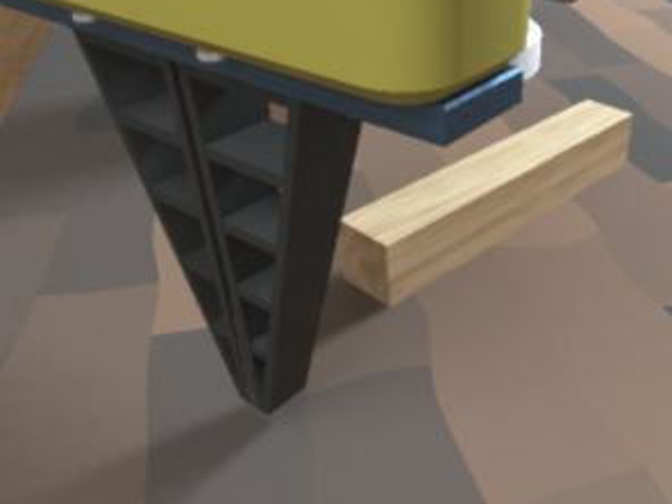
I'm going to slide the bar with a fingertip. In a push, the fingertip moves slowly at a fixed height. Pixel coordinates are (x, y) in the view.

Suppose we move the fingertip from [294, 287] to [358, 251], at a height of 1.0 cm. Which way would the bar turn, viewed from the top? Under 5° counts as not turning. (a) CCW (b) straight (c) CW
b
